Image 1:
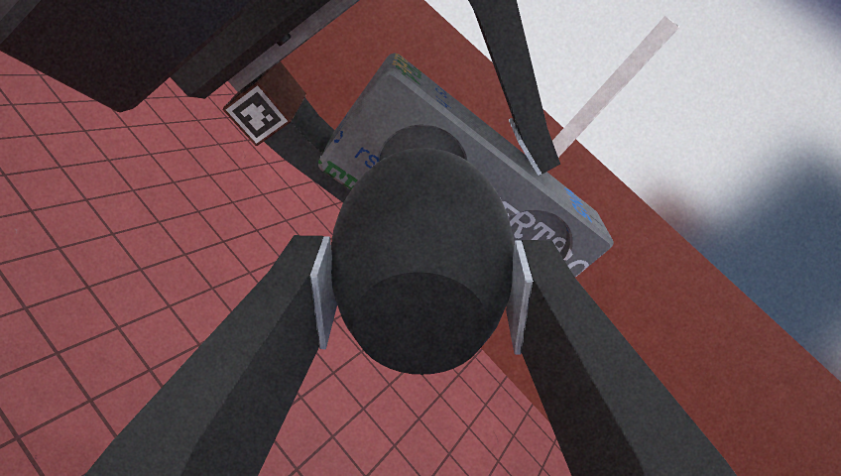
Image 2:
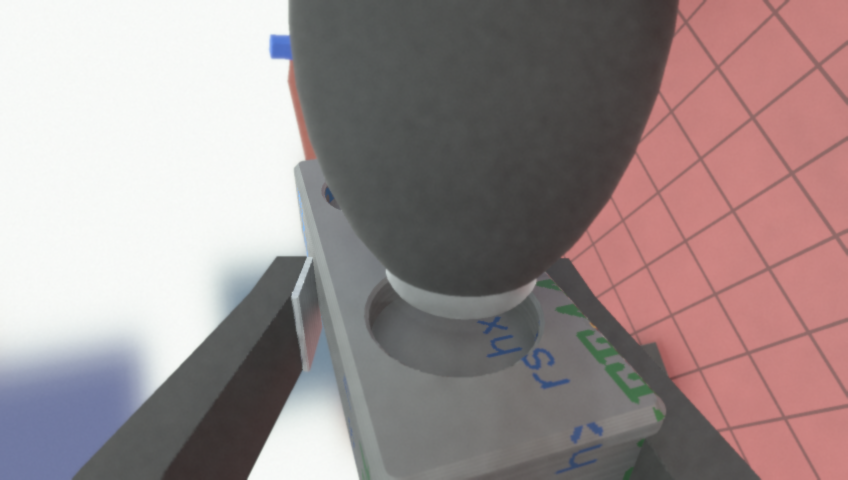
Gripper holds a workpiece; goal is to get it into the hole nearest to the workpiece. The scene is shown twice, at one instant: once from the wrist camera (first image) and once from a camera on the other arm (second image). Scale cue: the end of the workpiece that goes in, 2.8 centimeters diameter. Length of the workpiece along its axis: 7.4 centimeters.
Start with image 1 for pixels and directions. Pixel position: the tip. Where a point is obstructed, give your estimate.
(424, 185)
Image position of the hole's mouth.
(421, 169)
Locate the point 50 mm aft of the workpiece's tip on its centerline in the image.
(421, 267)
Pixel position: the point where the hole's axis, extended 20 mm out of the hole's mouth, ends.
(420, 194)
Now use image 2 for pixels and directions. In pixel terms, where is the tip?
(460, 271)
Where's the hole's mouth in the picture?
(453, 309)
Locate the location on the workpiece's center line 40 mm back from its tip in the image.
(473, 47)
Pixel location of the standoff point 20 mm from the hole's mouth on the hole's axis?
(459, 216)
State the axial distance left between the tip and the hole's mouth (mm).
6.1 mm
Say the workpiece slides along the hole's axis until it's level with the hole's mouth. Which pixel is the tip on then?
(458, 297)
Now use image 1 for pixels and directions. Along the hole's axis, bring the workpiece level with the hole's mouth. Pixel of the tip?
(424, 178)
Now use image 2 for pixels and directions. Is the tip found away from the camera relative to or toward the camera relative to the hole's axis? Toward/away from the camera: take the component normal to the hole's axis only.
Away
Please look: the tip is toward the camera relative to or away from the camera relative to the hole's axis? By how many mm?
Away, 3.8 mm
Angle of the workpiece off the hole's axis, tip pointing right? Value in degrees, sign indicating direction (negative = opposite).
0
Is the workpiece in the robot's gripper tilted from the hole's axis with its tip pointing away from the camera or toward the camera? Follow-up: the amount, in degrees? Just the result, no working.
Away, 1°
